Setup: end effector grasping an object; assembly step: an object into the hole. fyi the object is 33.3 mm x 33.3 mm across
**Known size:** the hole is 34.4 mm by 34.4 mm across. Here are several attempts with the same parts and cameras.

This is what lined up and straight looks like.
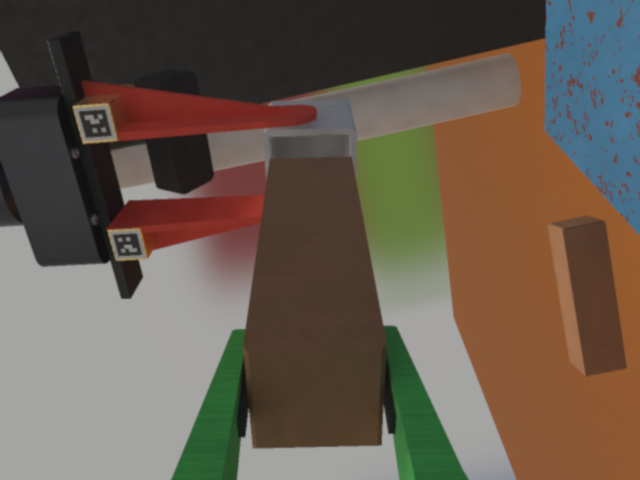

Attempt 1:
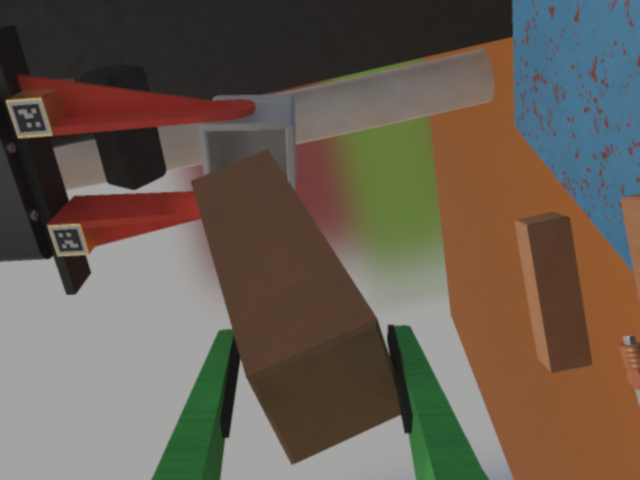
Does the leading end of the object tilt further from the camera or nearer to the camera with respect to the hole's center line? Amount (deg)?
4 degrees further

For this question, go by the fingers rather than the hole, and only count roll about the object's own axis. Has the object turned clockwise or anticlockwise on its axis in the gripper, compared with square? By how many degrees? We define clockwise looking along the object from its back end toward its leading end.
17 degrees anticlockwise

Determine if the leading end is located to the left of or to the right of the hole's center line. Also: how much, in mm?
1 mm right

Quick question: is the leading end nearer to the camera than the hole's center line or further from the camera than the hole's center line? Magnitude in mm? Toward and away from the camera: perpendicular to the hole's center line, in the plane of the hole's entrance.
3 mm further

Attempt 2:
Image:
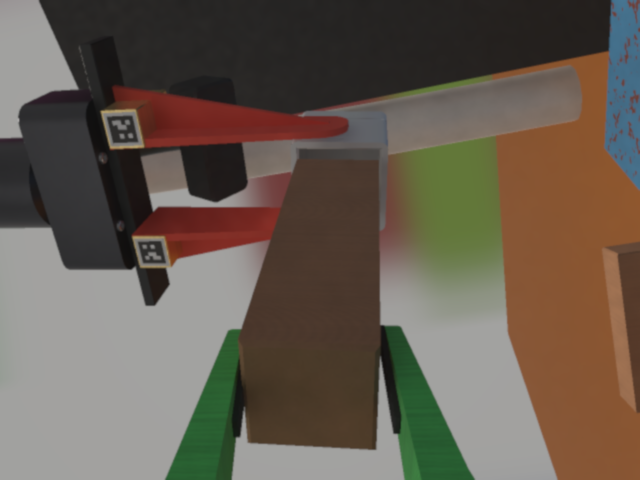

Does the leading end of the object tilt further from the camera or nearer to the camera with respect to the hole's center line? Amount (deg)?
0 degrees

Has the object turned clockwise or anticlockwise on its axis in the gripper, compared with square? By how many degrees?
0 degrees

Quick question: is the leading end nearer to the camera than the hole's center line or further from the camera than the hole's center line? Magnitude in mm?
0 mm

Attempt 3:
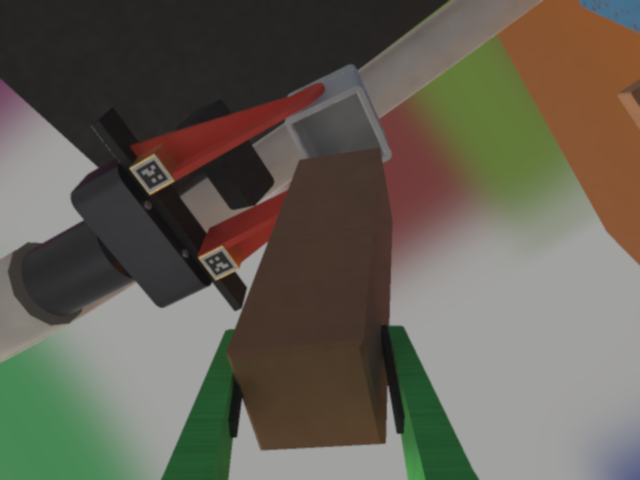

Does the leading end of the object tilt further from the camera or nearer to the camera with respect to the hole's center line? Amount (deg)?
0 degrees

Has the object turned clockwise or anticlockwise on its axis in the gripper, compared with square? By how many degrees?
11 degrees anticlockwise

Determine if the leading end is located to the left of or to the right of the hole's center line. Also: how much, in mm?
0 mm

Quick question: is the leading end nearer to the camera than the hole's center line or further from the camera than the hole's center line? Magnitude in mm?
3 mm further

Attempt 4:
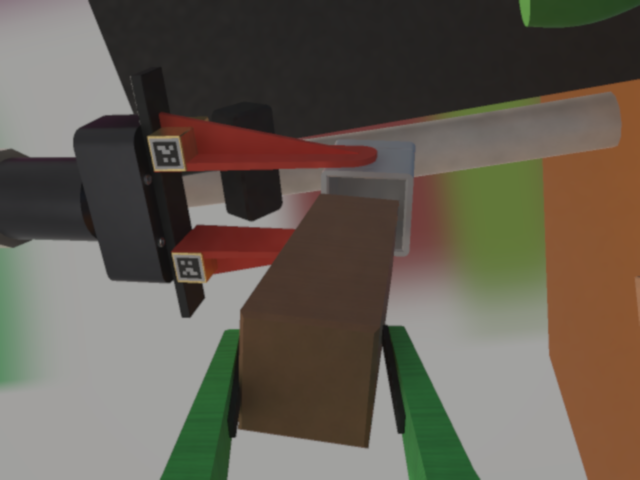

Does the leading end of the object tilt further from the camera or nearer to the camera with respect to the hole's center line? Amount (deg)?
9 degrees further

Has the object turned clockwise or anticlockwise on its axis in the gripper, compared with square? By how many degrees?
4 degrees clockwise

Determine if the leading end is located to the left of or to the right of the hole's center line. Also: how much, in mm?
2 mm left

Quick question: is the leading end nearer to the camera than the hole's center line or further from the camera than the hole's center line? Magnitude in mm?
1 mm further

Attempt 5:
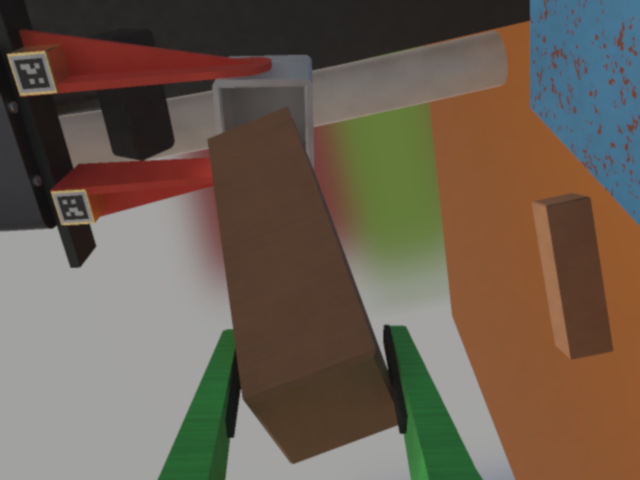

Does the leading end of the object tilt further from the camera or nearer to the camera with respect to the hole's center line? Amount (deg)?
9 degrees nearer

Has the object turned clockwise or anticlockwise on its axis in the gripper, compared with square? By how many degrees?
18 degrees anticlockwise

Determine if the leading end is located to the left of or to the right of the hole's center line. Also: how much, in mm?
1 mm right

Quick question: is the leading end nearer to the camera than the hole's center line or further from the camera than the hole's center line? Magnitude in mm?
5 mm further

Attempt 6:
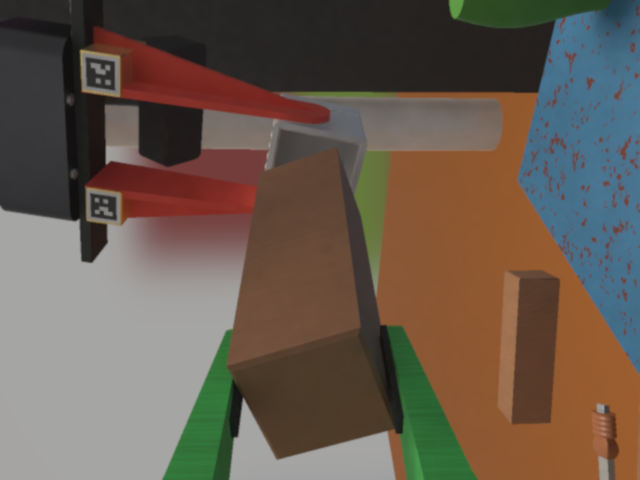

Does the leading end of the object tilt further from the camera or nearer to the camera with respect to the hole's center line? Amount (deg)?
0 degrees

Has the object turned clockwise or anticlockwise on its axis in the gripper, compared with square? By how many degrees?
18 degrees anticlockwise

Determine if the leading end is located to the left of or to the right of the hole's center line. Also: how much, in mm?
0 mm

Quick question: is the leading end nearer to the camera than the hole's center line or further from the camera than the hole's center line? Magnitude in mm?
2 mm further

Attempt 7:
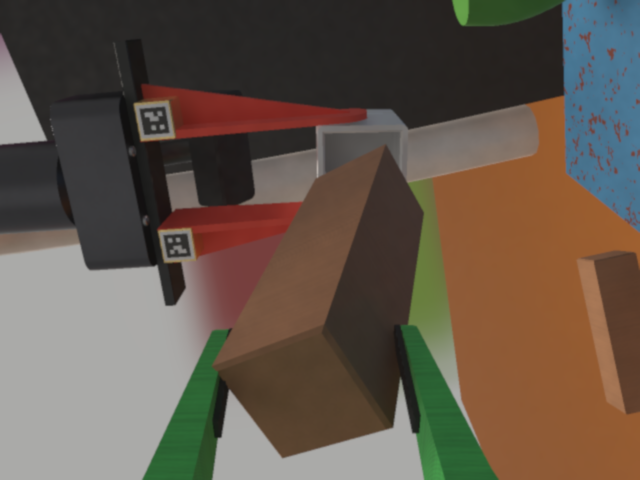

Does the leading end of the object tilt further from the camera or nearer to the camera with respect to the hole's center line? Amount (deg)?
3 degrees nearer

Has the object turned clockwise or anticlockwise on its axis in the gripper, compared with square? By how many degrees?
30 degrees anticlockwise

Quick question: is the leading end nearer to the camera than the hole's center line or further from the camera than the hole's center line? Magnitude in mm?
3 mm further
